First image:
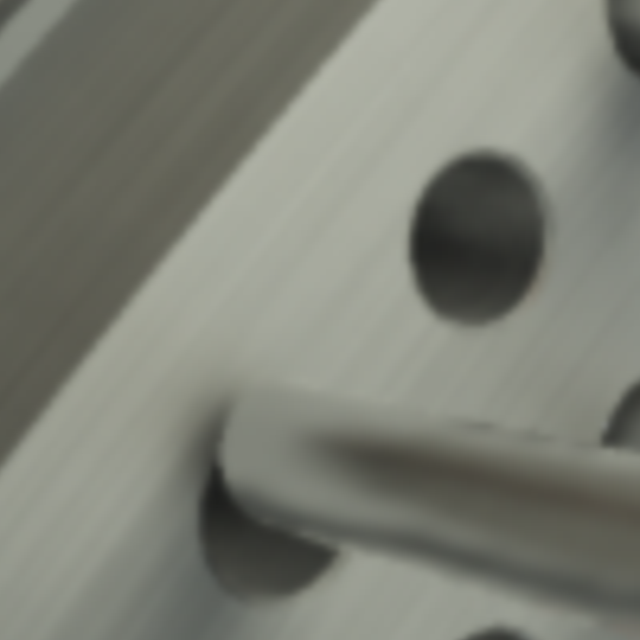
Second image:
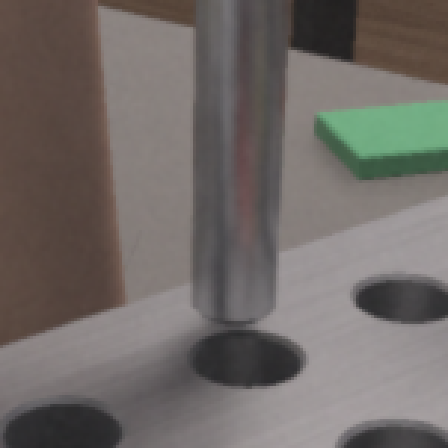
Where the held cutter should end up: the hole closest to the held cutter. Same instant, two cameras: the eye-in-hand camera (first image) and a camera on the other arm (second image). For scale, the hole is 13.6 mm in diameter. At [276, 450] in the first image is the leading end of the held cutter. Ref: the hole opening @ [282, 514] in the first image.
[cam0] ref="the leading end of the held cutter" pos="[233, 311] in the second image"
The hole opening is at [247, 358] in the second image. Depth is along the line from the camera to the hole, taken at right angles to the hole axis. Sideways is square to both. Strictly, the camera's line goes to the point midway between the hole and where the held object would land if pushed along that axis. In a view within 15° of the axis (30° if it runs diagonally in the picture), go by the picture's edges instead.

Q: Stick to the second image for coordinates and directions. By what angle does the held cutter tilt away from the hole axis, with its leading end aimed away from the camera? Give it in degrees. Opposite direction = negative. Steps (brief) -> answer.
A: Leading end at [233, 311]
30 mm back along its center line: [240, 75]
If it were straight, that would be at [238, 79]
The difference has a component of 4.9 px farther from the camera
At about 2.95 px/mm, that's 4.9 / 2.95 = 1.7 mm
Its tail end leans asin(1.7 / 30) = 3° that way, so its leading end points closer to the camera
Answer: -3
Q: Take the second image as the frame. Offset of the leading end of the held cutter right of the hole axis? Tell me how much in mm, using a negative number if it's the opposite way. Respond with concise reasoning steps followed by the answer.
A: Leading end at [233, 311], hole at [247, 358]
Gap along the axis ≈ 3.4 mm
Pushed straight in, it lands at [233, 335]
Its miss has a component of 14.4 px left
Scale that way ≈ 7.93 px/mm
Offset = 14.4 / 7.93 = 1.8 mm
Answer: -1.8
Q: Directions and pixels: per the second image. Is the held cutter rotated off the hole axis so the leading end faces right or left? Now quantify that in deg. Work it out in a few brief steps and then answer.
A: Leading end at [233, 311]
30 mm back along its center line: [240, 75]
If it were straight, that would be at [238, 79]
The difference has a component of 1.9 px right
At about 8.63 px/mm, that's 1.9 / 8.63 = 0.2 mm
Its tail end leans asin(0.2 / 30) = 0° that way
Answer: 0°
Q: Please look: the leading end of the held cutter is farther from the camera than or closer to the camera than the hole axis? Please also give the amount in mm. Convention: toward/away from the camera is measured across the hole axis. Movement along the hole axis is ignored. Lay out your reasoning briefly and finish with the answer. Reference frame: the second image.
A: The second image: leading end at [233, 311], hole at [247, 358]
The first image: leading end at [276, 450], hole at [282, 514]
Let g be the gap along the axis, d the offset away from the second image's camera, and s the offset to the right in the second image
s ≈ -1.8 mm
In the second image it looks 5.9 mm out along the axis: 0.87 g + 0.49 d = 5.9
In the first image it looks -4.1 mm across the axis (down is positive): -0.85 d - 0.52 s = -4.1
Solving: g = 3.4 mm, d = 5.9 mm
Answer: 5.9 mm farther
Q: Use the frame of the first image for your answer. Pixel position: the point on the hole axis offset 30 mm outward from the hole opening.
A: [518, 610]
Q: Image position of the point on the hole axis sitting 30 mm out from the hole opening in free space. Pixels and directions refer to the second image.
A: [253, 127]
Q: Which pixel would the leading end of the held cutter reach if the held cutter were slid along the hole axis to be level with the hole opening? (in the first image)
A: [253, 441]
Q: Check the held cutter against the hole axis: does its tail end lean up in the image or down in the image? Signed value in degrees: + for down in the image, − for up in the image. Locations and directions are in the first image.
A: -3
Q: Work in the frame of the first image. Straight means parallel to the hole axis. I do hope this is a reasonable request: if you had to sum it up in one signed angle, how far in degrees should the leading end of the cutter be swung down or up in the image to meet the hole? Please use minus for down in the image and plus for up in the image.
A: +3°
